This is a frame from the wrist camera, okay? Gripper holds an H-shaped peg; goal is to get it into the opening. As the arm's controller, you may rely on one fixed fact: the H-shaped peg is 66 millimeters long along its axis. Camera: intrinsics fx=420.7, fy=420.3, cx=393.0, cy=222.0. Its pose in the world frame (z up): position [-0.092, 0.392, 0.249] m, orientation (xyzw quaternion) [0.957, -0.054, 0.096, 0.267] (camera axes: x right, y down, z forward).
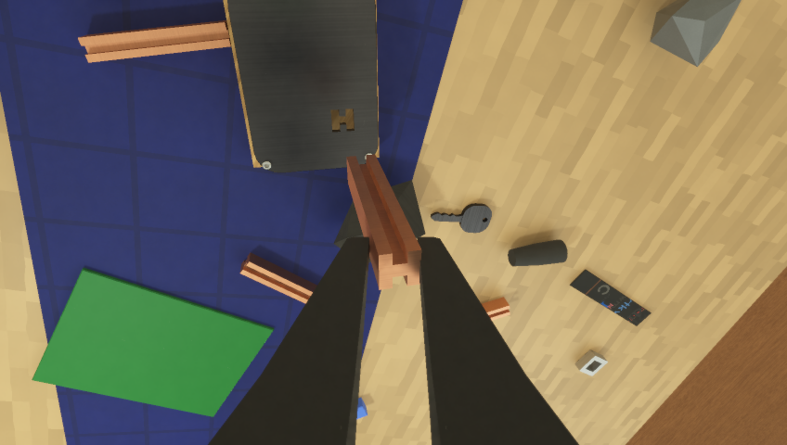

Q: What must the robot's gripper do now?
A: It's lined up and straight, so push it straight in.
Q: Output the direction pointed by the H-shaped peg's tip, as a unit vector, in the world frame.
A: [0.00, 0.00, -1.00]
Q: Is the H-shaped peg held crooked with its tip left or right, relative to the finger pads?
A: Left
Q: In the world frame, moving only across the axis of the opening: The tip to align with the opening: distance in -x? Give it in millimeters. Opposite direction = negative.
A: 0.0
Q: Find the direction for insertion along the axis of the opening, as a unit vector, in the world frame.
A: [0.00, 0.00, -1.00]
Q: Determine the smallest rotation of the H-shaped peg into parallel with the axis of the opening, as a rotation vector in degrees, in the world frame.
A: [0, 0, 0]
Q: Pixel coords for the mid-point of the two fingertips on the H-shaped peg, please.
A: [393, 242]
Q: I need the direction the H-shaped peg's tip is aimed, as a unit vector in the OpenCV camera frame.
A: [-0.21, -0.50, 0.84]
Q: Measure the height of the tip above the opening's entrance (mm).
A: 63.8
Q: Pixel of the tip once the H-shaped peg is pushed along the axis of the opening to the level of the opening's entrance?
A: [342, 120]
